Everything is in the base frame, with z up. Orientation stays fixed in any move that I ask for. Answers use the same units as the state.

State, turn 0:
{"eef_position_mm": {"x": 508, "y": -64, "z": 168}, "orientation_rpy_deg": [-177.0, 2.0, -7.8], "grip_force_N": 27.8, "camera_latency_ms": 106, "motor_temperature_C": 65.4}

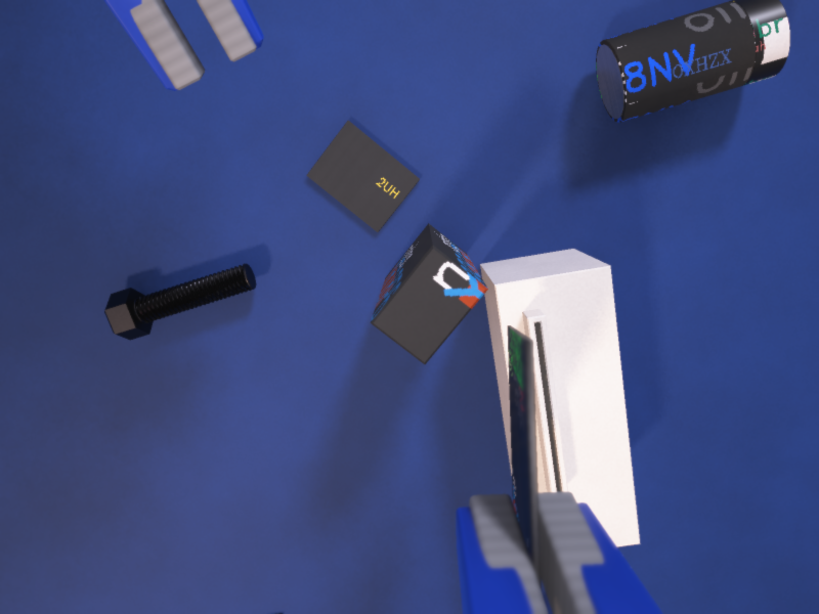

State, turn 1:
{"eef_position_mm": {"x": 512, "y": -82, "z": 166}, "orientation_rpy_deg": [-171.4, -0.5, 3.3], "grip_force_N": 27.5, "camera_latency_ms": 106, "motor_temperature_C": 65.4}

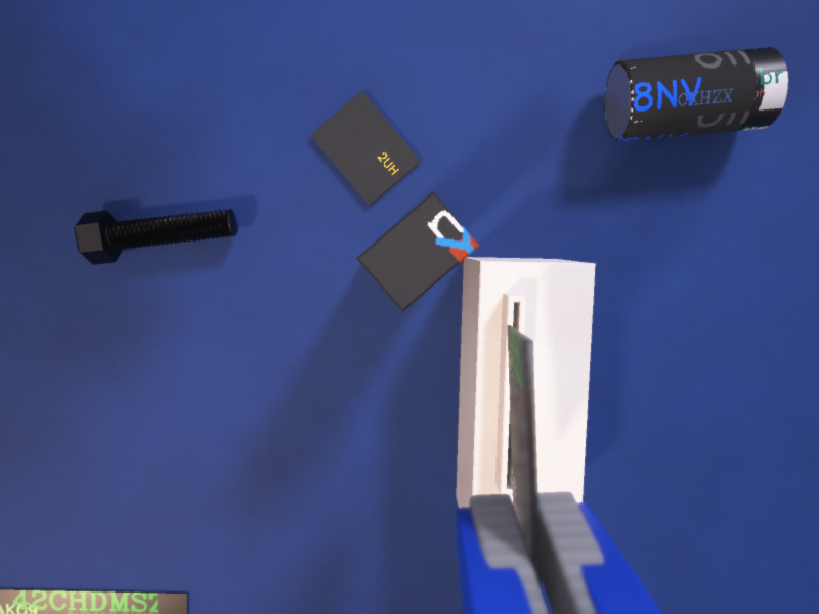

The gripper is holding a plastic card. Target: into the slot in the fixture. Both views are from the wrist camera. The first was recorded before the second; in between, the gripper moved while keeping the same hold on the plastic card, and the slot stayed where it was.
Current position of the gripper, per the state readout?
{"x": 512, "y": -82, "z": 166}
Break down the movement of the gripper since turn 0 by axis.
{"x": 4, "y": -18, "z": -2}
